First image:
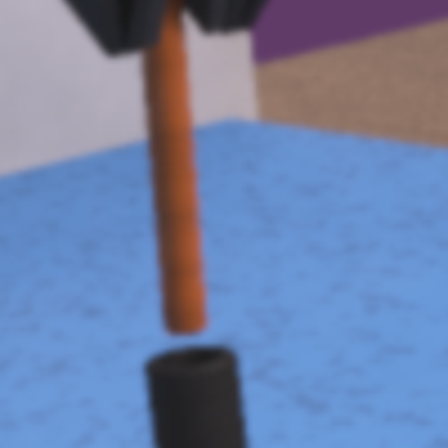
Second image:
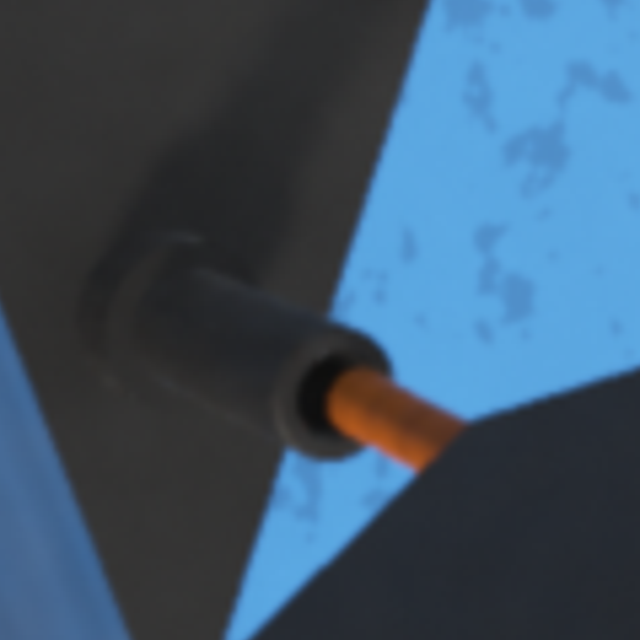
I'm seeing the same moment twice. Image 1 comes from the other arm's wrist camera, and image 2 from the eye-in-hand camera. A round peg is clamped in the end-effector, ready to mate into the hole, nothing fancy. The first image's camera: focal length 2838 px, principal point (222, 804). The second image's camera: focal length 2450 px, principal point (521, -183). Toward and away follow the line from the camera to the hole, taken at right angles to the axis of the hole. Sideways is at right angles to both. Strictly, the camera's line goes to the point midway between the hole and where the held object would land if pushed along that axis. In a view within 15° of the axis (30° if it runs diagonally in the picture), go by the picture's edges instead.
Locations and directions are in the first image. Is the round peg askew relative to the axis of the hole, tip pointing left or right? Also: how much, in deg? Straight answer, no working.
Left, 2°
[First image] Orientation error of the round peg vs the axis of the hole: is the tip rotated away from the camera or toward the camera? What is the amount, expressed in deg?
0°
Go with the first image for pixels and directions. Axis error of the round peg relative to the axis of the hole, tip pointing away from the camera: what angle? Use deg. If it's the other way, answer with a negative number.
0
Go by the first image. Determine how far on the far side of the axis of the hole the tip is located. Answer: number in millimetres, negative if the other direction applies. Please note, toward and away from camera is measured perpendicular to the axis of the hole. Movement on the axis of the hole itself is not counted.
0.3
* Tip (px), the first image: (185, 331)
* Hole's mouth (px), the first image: (190, 356)
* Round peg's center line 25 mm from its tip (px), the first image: (163, 56)
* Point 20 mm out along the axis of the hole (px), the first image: (164, 140)
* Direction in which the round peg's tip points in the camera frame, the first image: [0.07, 0.91, 0.40]
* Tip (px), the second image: (357, 400)
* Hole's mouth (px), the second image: (338, 395)
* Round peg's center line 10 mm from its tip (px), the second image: (426, 437)
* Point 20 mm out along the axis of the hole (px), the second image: (479, 459)
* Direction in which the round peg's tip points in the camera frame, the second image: [-0.48, -0.02, 0.88]
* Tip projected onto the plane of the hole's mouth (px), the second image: (342, 393)
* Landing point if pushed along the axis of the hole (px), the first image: (188, 356)
